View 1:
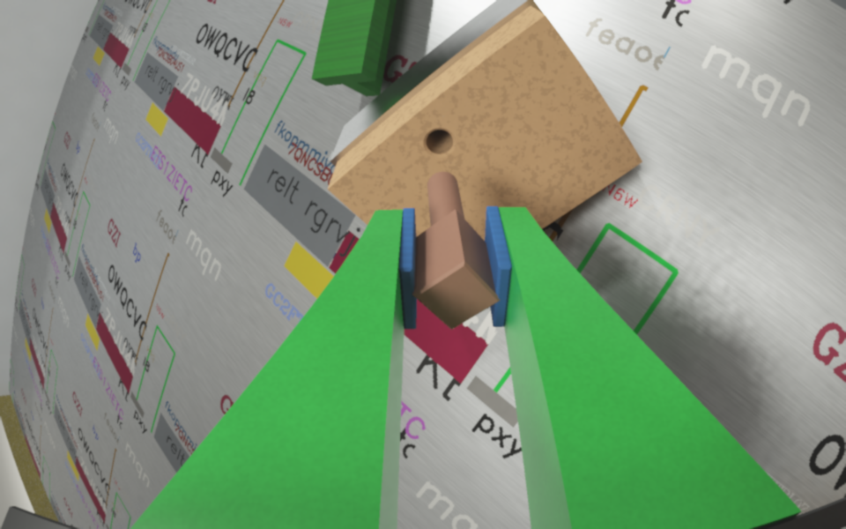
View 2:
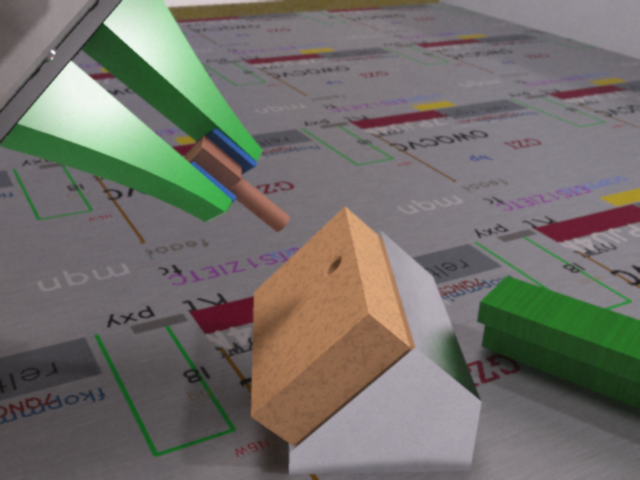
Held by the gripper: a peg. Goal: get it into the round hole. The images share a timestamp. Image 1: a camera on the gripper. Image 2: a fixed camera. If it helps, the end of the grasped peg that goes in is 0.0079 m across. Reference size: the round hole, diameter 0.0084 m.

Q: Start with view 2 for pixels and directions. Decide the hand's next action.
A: Tilt the peg's rear end 2° further from the camera, pivoting on its tip. Then push it straight in.

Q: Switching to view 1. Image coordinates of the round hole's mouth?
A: (439, 143)

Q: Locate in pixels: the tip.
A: (442, 185)

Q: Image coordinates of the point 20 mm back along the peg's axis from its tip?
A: (448, 226)

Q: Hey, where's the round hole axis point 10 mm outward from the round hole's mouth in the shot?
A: (440, 156)

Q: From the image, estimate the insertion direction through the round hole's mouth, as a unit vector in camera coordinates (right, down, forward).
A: [0.00, -0.61, 0.79]

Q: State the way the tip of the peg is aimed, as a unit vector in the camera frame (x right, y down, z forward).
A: [-0.03, -0.59, 0.80]

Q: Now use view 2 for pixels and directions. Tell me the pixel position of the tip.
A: (282, 223)

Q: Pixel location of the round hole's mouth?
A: (332, 265)

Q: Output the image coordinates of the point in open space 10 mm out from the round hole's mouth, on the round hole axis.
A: (315, 250)

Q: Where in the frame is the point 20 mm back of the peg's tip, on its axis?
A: (244, 192)

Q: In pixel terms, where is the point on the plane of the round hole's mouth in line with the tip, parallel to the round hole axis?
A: (332, 265)

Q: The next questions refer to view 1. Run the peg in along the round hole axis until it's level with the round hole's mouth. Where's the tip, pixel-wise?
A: (439, 143)
